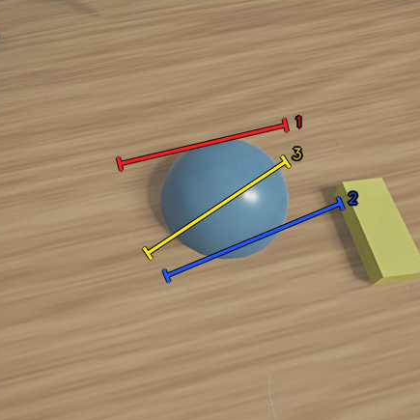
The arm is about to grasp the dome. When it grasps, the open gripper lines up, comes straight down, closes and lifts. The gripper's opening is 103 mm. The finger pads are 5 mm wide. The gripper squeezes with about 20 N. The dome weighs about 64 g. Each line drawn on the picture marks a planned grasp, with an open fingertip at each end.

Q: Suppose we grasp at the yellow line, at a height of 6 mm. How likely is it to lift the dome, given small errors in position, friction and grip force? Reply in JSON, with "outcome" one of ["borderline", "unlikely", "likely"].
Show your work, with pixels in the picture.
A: Open fingertips: [147, 253] and [285, 161]
Way in: clear.
The fingers overlap it by 31 mm from their tips.
Width at the pads: 73 mm
Once gripped, the pads press on it about 15° from head-on.
Weight: about 64 g
Center of mass: [225, 188], 4 mm horizontally from the middle of where it's gripped
The pads can hold that.
Answer: {"outcome": "likely"}
